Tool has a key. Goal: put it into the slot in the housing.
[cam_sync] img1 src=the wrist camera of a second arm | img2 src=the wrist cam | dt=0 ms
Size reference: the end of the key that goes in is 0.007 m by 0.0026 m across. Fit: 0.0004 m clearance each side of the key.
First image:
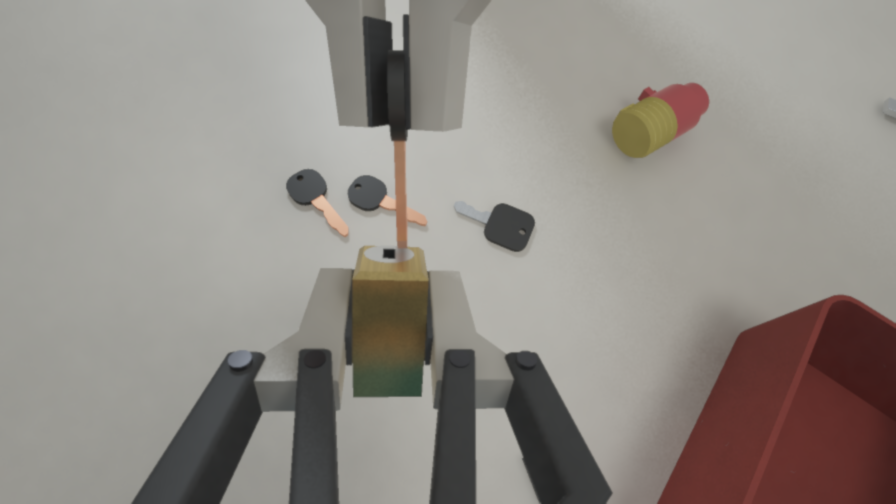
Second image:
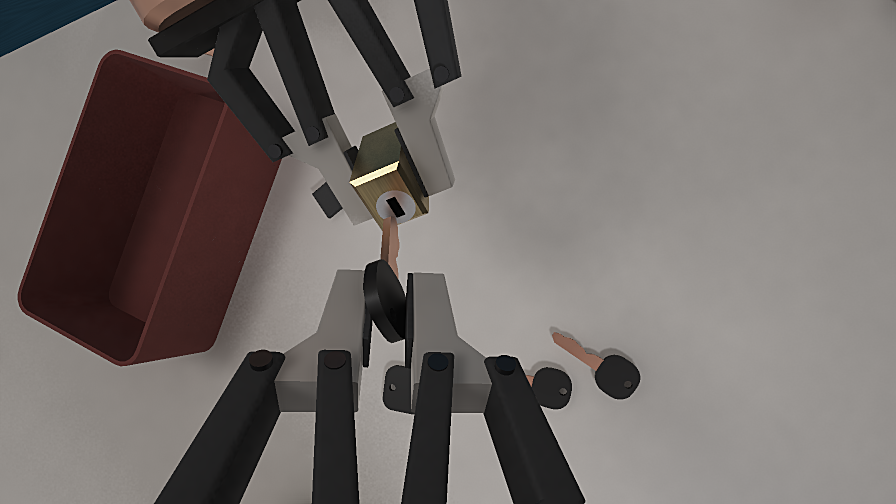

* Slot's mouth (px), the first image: (389, 253)
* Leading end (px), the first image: (402, 247)
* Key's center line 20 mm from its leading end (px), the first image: (400, 173)
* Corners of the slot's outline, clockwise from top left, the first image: (383, 248), (395, 248), (395, 259), (382, 258)
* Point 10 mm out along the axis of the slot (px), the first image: (390, 216)
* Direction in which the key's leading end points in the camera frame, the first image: [-0.01, 0.94, 0.35]
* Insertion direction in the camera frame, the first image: [-0.07, 0.94, 0.34]
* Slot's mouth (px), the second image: (395, 207)
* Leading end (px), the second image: (392, 220)
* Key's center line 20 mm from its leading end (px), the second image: (390, 257)
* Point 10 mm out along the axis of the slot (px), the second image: (393, 225)
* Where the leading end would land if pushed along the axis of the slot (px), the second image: (392, 219)
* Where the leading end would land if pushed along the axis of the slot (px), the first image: (402, 249)
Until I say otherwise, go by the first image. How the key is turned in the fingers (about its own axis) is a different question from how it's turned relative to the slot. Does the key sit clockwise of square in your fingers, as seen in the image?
No
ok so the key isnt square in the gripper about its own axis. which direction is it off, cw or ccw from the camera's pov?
ccw
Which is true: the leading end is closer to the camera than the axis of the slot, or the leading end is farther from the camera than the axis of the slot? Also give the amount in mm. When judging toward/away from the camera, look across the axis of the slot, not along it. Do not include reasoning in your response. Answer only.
4.0 mm farther
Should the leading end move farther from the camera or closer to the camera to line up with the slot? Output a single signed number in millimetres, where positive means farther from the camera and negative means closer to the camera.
-4.0
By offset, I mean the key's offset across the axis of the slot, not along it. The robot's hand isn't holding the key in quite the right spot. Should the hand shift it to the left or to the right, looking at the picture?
It should shift it to the left.
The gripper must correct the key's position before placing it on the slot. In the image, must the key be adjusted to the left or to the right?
To the left
